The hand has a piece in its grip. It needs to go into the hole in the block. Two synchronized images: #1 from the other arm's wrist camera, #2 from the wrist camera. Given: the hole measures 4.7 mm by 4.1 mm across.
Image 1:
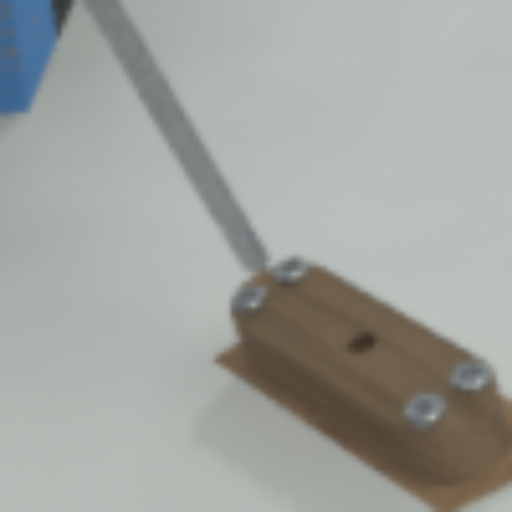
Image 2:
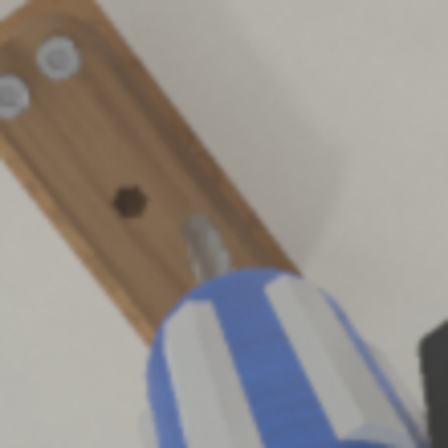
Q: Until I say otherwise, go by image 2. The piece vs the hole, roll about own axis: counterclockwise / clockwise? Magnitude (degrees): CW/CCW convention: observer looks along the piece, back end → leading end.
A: Hard to tell from this view: probably between 5° clockwise and 27° counterclockwise. I'd look again from closer, or from another side.
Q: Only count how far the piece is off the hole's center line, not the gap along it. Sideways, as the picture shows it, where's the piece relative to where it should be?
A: Too far right
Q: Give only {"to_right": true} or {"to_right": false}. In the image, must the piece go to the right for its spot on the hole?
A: {"to_right": false}
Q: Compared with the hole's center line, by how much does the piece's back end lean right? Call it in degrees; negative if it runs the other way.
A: 6
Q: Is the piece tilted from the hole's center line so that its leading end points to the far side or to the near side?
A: Far side
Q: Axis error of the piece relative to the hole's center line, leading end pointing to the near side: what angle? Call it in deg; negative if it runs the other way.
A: -8
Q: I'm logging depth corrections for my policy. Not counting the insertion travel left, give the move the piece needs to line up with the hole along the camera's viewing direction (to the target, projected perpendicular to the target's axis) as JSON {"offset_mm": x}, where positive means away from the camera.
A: {"offset_mm": 5}
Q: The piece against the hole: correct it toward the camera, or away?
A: away
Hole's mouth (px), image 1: (360, 342)
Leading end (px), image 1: (257, 264)
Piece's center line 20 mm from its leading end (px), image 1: (194, 159)
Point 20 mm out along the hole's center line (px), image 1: (324, 230)
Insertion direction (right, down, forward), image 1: [0.20, 0.72, 0.66]
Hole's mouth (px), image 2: (130, 202)
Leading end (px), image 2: (197, 228)
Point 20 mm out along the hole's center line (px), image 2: (113, 248)
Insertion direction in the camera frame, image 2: [0.00, -0.24, 0.97]
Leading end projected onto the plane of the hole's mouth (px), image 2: (207, 187)
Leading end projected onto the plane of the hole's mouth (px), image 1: (293, 366)
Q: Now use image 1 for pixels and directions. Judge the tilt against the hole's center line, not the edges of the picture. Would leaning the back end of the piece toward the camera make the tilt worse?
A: Yes
